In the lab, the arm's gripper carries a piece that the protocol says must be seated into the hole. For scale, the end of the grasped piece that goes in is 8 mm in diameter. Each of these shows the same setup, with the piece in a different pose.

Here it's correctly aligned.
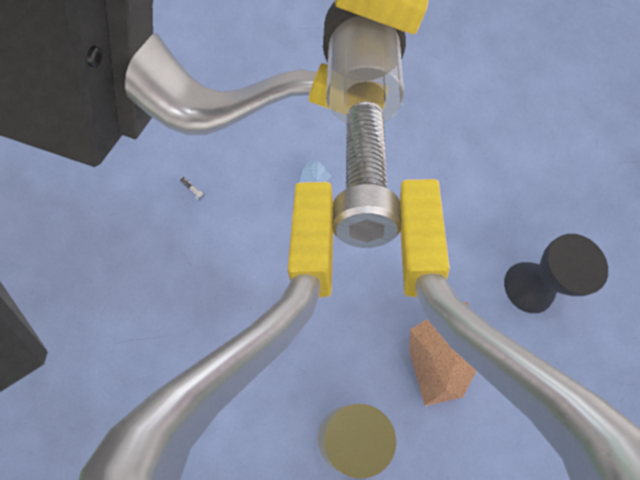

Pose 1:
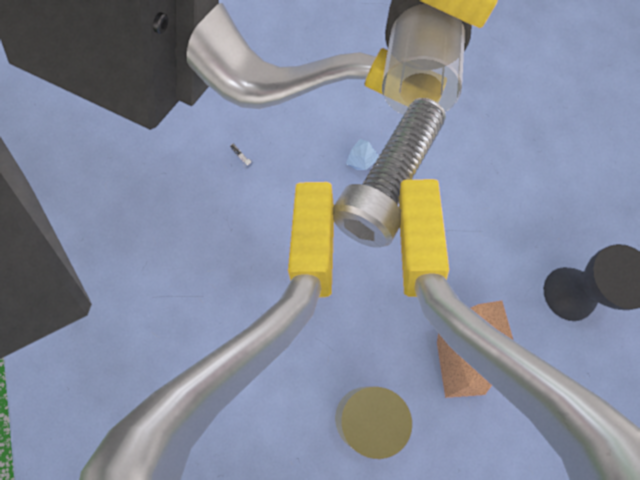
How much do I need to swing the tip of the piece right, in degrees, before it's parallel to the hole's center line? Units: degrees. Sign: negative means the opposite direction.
-20
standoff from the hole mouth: 8.5 mm
